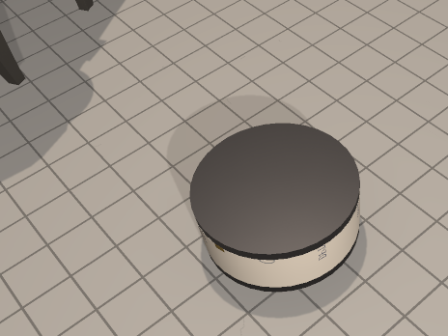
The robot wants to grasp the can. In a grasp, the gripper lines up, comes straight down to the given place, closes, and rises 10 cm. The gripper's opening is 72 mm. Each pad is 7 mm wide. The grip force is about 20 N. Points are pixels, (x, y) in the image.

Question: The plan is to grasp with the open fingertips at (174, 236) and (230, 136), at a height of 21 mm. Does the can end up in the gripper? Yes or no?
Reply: No
